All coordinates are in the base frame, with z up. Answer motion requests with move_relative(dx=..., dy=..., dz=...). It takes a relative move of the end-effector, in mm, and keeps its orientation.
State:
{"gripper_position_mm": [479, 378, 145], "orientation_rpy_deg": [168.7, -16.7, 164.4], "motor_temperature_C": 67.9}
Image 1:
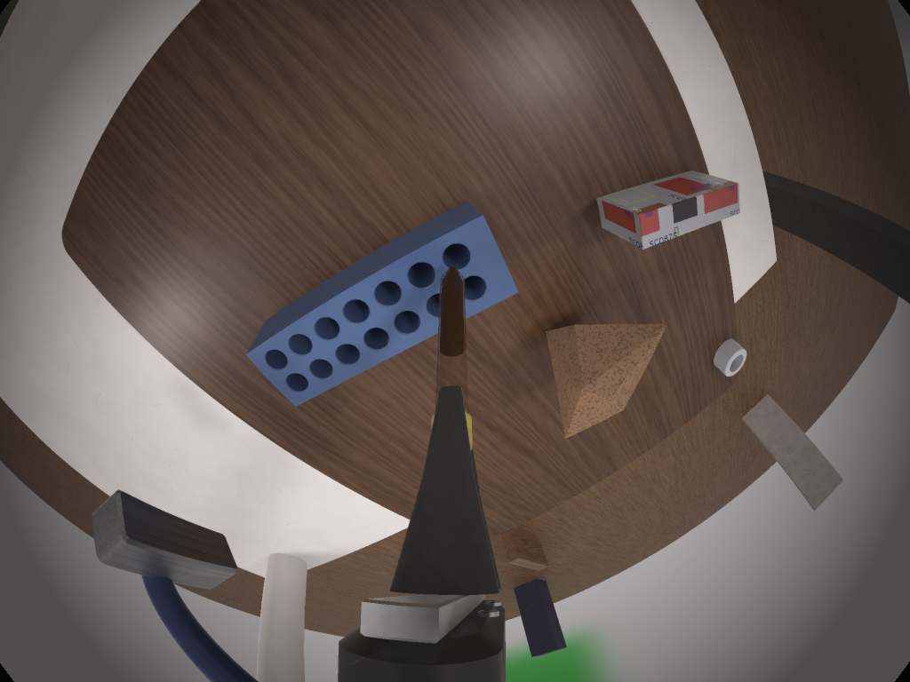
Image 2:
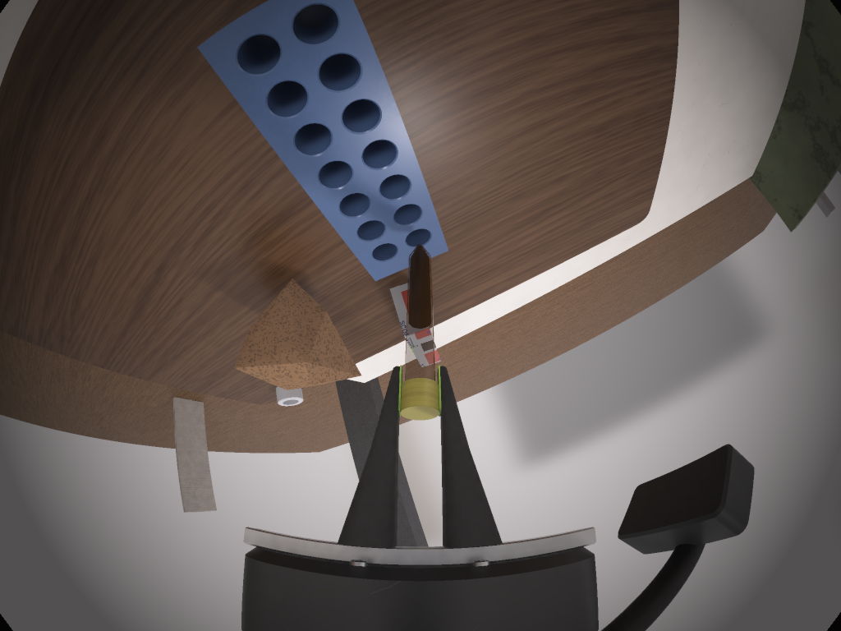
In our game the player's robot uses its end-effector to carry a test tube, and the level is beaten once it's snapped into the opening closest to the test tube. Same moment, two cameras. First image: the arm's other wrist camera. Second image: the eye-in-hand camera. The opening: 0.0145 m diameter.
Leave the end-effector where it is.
move_relative(dx=0, dy=0, dz=0)
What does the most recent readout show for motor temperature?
67.9 C
